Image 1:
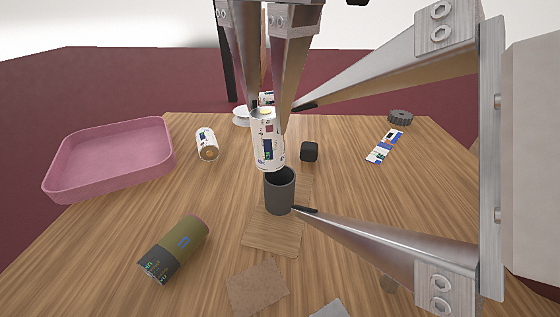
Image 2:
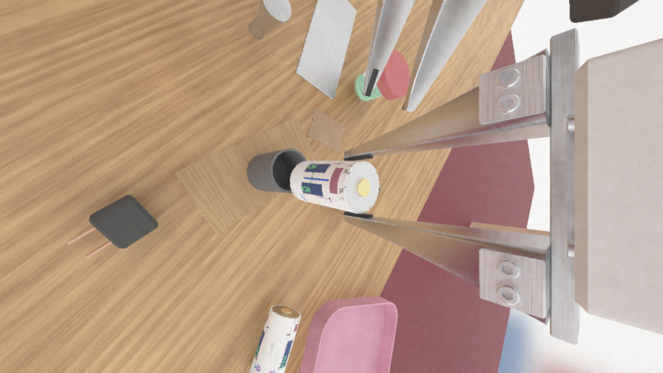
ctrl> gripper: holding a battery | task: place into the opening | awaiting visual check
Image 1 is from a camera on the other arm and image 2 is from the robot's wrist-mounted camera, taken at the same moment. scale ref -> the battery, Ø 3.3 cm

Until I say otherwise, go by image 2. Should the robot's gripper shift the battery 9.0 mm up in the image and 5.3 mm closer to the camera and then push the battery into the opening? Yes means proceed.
No. Swing the battery's tail end 4 deg up in the image, pivoting on its tip. Then make that move, and push it straight in.
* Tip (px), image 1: [270, 163]
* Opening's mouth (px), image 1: [279, 174]
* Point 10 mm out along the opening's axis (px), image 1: [279, 168]
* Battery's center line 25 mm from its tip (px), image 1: [268, 144]
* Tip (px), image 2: [307, 181]
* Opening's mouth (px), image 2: [291, 170]
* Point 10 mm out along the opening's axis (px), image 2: [297, 170]
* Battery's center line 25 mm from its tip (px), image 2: [326, 183]
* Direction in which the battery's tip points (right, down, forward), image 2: [-0.65, -0.09, 0.75]
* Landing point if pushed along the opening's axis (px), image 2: [296, 181]
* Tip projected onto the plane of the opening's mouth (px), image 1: [270, 173]
